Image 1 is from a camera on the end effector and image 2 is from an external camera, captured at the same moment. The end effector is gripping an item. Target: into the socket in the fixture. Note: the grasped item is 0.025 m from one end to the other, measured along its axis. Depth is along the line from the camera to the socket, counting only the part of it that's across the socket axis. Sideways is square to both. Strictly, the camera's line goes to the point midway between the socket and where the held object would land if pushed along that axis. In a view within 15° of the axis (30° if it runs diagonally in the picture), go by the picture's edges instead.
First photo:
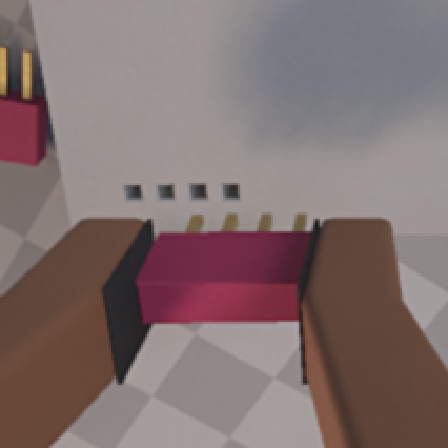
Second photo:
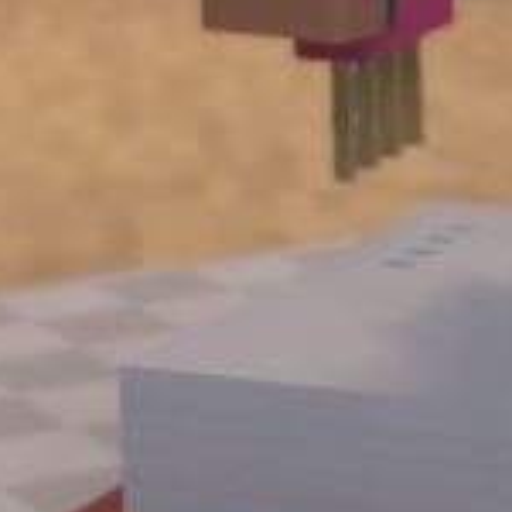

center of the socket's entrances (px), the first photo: (181, 192)
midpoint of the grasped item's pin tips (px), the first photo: (250, 218)
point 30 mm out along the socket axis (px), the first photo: (132, 284)
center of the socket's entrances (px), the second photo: (432, 244)
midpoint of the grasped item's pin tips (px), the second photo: (380, 161)
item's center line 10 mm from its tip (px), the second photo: (377, 47)
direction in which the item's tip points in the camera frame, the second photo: [0.03, 0.99, 0.12]
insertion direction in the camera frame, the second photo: [0.02, 1.00, 0.10]
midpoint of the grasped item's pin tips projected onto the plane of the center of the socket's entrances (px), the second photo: (382, 274)
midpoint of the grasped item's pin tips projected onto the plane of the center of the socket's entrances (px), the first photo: (260, 191)

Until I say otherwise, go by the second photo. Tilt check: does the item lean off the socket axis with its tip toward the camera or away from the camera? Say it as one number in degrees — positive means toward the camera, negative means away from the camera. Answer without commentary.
-1

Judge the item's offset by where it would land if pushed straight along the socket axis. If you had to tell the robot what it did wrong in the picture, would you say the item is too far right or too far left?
I'd say it's too far left.

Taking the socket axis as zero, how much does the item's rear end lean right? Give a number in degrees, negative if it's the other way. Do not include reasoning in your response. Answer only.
-1

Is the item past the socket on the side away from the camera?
No

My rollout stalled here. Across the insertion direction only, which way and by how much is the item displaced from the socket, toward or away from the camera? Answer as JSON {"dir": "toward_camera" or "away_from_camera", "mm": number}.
{"dir": "toward_camera", "mm": 11.3}
